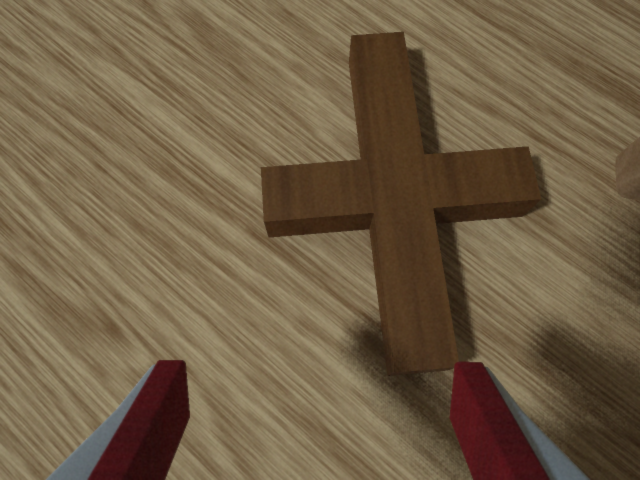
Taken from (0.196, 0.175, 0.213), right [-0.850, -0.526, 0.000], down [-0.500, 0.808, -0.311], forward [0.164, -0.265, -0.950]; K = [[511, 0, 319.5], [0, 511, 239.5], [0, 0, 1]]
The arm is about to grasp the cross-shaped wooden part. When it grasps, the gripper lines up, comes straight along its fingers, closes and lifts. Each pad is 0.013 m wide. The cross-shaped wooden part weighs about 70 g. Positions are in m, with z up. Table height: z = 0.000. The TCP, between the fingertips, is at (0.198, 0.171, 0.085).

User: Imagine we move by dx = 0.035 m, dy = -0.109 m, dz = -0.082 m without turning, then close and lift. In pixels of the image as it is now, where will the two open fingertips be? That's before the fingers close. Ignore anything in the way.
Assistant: (312, 142) and (449, 143)

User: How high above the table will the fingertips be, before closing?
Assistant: 0.003 m

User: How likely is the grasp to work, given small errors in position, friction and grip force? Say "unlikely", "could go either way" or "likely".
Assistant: unlikely

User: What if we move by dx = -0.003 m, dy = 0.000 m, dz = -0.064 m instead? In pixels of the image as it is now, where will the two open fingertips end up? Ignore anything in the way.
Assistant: (238, 399) and (414, 400)

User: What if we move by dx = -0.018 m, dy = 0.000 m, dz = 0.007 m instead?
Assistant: (246, 432) and (530, 434)

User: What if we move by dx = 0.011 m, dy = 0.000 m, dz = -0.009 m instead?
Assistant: (161, 366) and (404, 368)
